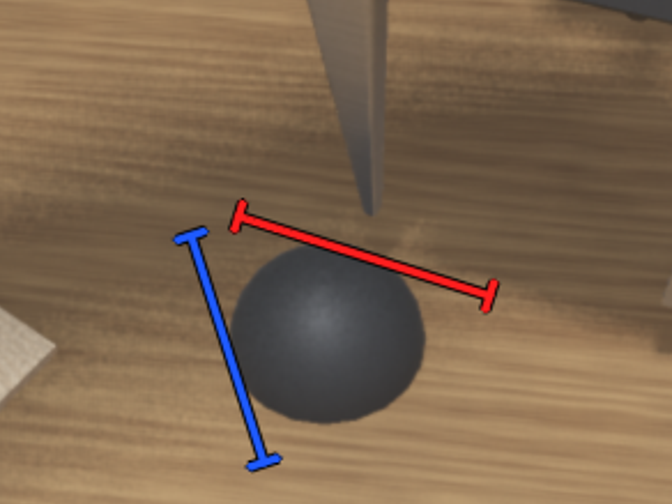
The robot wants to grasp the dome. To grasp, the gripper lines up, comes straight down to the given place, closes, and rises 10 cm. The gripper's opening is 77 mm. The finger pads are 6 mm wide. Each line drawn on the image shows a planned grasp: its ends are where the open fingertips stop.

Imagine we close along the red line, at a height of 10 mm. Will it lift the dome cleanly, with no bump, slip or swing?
No.
